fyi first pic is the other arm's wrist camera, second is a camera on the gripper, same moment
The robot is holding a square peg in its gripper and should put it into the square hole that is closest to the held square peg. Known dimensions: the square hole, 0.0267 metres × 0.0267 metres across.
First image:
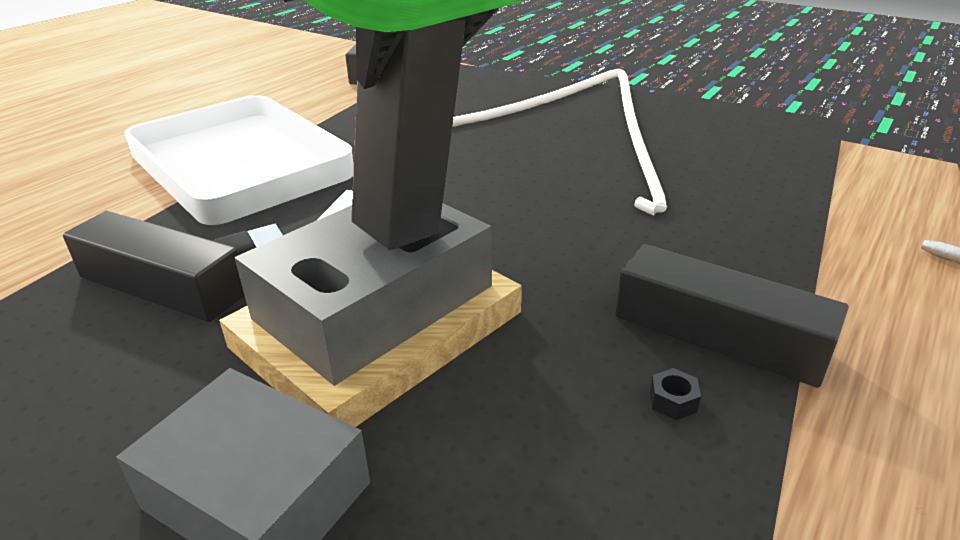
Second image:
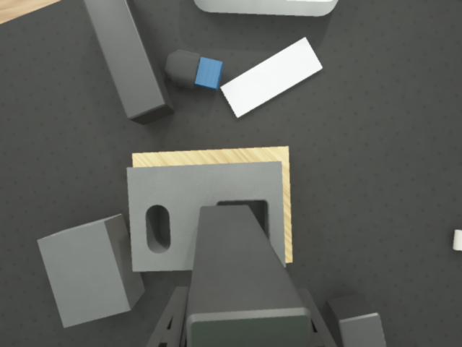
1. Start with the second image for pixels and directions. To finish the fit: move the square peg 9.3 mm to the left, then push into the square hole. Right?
Not yet. That move goes the wrong way. Swing the square peg's tail end 7 degrees to the left and 6 degrees toward the top of the picture, pivoting on its tip. Roll it 2 degrees anticlockwise, as seen from its tail end. Shift the square peg 9.3 mm to the right. Then guide it straight in.
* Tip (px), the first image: [395, 228]
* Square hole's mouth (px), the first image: [413, 227]
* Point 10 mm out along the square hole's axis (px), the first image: [411, 205]
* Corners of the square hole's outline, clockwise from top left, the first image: [366, 228], [416, 204], [460, 225], [410, 252]
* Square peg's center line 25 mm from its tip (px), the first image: [400, 170]
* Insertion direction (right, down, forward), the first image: [0.02, 0.82, 0.57]
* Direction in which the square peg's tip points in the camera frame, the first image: [-0.14, 0.82, 0.55]
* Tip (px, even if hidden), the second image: [224, 228]
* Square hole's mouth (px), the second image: [243, 226]
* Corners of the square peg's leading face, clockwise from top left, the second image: [201, 207], [247, 206], [247, 249], [202, 251]
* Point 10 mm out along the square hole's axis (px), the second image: [243, 231]
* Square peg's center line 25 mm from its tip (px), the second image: [228, 249]
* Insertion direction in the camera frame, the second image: [0.04, -0.04, 1.00]
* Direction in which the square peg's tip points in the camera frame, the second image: [-0.09, -0.14, 0.99]
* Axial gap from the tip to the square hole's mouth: 3.6 mm
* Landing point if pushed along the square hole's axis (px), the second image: [225, 227]
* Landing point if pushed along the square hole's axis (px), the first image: [396, 236]
